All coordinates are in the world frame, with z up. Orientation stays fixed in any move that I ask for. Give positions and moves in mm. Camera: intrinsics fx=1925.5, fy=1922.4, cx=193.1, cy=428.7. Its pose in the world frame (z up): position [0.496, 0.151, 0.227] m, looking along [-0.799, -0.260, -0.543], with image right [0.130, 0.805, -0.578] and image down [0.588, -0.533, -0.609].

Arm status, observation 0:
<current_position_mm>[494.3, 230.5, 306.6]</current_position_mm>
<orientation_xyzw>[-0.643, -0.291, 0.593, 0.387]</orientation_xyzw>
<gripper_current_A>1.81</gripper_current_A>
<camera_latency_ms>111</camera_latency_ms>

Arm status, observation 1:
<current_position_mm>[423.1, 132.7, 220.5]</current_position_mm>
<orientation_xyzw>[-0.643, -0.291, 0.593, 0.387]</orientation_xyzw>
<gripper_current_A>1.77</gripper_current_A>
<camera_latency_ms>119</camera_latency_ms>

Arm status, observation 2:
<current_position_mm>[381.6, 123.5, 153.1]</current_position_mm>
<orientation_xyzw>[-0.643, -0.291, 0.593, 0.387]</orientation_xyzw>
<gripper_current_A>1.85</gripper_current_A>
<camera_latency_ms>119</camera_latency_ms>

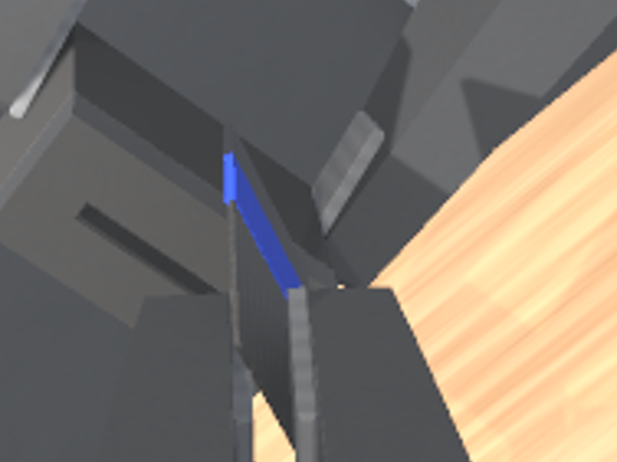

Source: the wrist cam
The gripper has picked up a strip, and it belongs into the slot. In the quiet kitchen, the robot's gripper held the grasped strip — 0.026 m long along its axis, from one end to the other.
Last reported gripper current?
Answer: 1.85 A
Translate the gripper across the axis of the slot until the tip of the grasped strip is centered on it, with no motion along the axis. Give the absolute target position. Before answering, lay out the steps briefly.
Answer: Now at [381.6, 123.5, 153.1]
Move by [0.1, -10.2, -0.4]
x: 381.6 + 0.1 = 381.7
y: 123.5 - 10.2 = 113.3
z: 153.1 - 0.4 = 152.7
Final answer: [381.7, 113.3, 152.7]
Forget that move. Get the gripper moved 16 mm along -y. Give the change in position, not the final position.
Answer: [0.0, -16.0, 0.0]
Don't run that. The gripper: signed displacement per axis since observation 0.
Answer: [-112.7, -107.0, -153.5]
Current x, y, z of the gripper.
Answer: [381.6, 123.5, 153.1]
